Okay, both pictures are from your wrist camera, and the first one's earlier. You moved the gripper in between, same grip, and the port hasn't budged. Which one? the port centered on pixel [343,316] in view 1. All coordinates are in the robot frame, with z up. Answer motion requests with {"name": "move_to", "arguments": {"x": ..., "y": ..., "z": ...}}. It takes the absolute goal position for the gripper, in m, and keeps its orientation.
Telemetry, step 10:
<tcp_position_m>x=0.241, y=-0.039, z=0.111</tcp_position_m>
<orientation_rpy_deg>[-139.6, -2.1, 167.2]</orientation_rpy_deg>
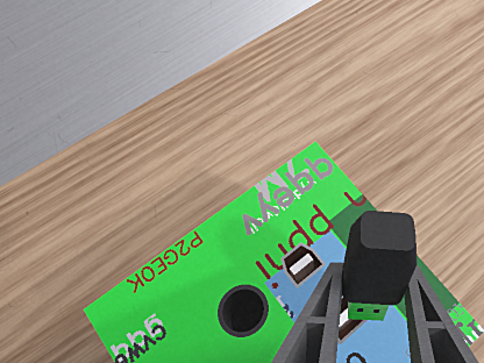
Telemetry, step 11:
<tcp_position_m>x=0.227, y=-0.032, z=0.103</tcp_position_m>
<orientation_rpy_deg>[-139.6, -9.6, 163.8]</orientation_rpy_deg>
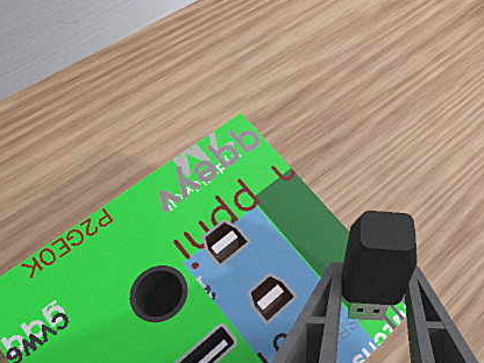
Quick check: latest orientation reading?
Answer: [-139.6, -9.6, 163.8]
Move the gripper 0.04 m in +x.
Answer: {"name": "move_to", "arguments": {"x": 0.267, "y": -0.032, "z": 0.103}}
